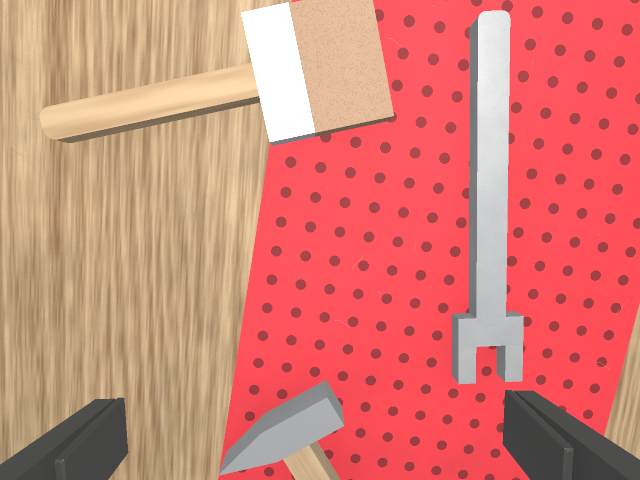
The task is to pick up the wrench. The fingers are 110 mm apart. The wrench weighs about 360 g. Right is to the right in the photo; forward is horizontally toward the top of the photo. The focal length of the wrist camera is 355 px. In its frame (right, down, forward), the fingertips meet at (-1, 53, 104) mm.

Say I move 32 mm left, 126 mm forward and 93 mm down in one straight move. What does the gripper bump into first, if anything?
Nothing

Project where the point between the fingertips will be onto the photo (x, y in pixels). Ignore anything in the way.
(253, 80)
